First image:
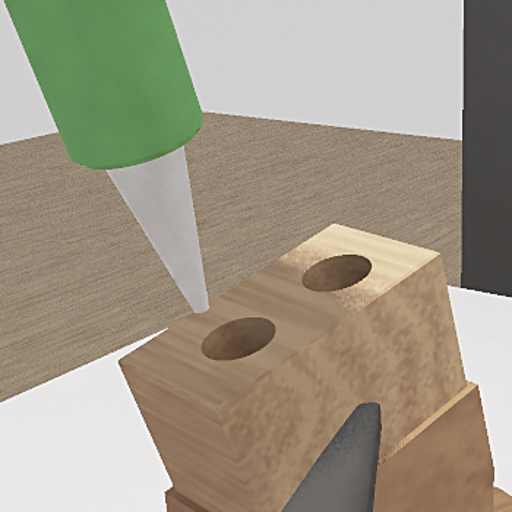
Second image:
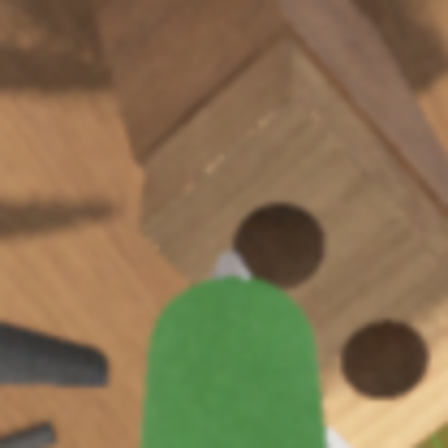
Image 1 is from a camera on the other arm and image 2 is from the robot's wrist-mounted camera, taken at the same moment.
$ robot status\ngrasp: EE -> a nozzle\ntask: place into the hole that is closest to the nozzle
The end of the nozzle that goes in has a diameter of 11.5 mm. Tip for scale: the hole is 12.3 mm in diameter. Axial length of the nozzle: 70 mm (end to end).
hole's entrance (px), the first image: (238, 338)
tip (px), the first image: (201, 309)
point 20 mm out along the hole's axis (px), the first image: (198, 226)
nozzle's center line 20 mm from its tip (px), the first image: (155, 185)
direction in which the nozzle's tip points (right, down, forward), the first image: [0.19, 0.78, 0.59]
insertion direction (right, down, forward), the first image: [0.19, 0.78, 0.59]
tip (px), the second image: (229, 260)
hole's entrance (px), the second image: (278, 247)
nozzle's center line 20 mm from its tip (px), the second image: (230, 327)
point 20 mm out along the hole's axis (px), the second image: (284, 309)
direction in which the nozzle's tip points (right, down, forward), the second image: [0.02, -0.50, 0.86]
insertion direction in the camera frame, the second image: [0.02, -0.50, 0.86]
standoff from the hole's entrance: 10.0 mm
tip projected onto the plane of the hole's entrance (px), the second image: (229, 231)
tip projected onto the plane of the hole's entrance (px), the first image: (221, 363)
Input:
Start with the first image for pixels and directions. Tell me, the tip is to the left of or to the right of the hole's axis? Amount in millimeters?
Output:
3.7 mm left
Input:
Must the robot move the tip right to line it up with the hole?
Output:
yes
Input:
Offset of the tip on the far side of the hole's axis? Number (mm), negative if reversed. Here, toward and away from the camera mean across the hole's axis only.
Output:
-5.8
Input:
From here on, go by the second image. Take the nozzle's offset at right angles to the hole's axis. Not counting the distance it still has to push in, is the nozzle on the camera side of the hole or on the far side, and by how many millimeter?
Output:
On the camera side, 2.7 mm.
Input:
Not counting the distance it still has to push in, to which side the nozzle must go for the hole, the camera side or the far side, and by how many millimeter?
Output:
To the far side, 2.7 mm.
